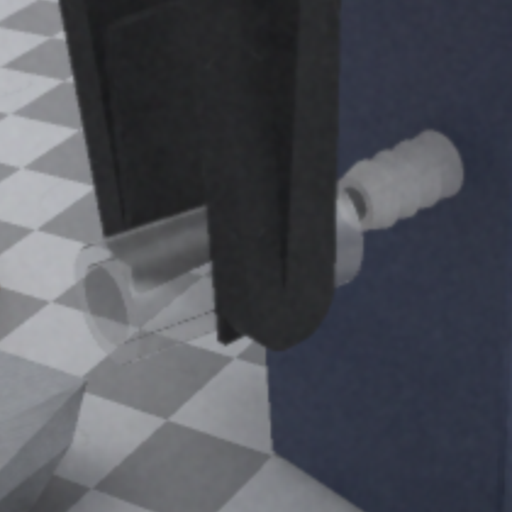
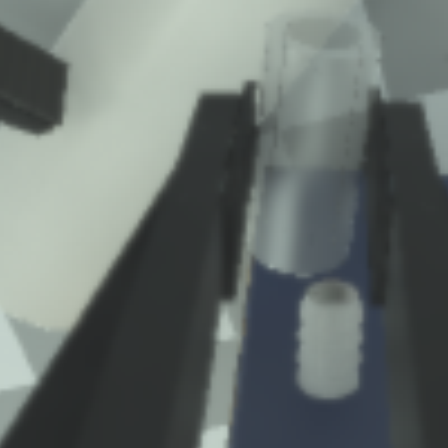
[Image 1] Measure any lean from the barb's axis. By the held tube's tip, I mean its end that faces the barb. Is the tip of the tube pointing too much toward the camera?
Yes
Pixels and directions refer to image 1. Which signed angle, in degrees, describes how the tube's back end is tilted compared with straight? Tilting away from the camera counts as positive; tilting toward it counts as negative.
+1.6°
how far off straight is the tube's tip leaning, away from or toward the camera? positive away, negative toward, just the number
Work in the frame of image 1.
-1.6°
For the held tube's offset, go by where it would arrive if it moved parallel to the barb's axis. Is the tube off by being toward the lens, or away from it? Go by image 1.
Toward the lens, 5 mm.
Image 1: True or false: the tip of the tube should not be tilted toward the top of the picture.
False
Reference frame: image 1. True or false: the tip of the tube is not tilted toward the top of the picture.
True
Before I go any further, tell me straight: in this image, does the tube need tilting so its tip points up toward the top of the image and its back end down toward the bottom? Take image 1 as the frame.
Yes
